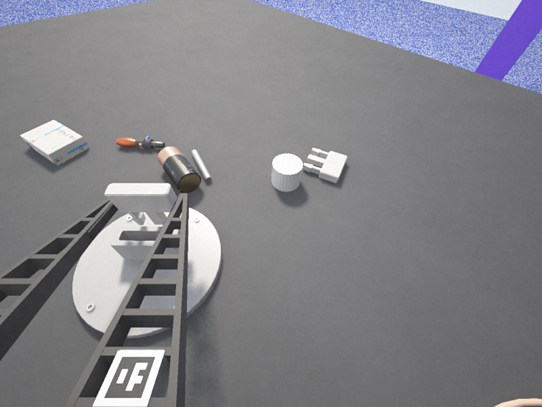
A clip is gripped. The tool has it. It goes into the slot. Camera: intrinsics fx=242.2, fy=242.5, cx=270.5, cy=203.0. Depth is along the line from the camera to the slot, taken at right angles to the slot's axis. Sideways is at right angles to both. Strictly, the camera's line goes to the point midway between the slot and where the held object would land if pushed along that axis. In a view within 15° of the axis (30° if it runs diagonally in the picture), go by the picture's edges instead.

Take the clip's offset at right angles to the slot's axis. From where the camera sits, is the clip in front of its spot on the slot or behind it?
behind
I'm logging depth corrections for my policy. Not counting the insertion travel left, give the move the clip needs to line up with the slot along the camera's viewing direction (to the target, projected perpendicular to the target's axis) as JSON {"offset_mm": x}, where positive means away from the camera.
{"offset_mm": -2.1}
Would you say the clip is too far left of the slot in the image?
No
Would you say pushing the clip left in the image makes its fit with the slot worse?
No
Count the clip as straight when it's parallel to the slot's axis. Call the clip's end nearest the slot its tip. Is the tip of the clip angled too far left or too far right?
Too far right
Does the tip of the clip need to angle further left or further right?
Further left
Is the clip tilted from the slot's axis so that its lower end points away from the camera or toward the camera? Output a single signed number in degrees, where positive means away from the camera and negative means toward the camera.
1.8
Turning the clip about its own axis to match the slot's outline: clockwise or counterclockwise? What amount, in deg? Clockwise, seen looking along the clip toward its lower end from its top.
0.0°
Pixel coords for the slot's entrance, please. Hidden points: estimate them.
(145, 235)
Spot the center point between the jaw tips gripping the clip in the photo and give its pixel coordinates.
(152, 196)
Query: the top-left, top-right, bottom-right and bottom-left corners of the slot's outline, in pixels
(122, 230), (172, 231), (169, 241), (117, 240)
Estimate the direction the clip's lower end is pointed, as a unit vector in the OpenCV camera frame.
[0.00, 0.56, 0.83]
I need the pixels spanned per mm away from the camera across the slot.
1.0
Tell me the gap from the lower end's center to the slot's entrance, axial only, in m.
0.0036
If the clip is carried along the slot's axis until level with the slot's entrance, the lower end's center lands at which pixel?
(162, 223)
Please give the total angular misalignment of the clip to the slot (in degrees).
4.4
